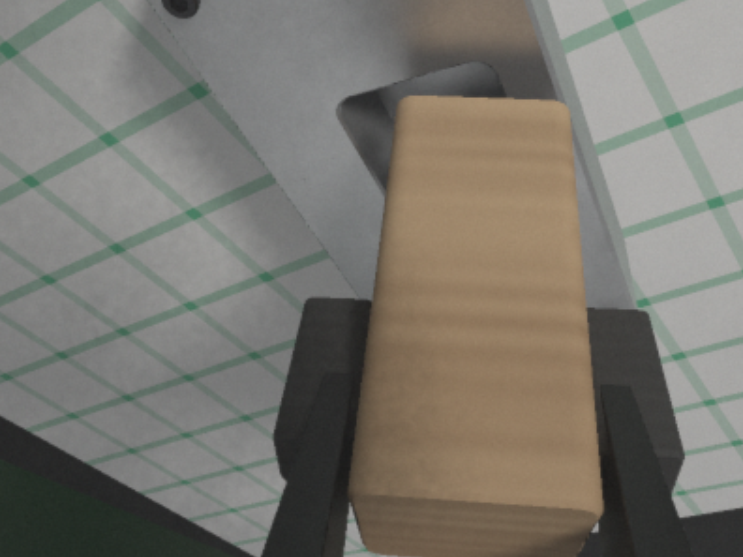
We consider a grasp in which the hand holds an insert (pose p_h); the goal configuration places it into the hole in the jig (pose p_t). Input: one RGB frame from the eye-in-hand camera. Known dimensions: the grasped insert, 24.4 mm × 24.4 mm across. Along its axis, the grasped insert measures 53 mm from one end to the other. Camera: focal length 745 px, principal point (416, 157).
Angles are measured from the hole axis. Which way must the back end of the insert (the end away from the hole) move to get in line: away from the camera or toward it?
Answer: Toward it

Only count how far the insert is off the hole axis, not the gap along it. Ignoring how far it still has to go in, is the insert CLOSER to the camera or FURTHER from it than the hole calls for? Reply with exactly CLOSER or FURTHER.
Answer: CLOSER

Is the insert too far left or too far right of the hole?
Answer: right

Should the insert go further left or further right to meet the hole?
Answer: left

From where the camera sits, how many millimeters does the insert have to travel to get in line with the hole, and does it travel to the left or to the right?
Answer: 7 mm, to the left

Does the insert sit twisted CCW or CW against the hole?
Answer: It sits twisted 21° CW.
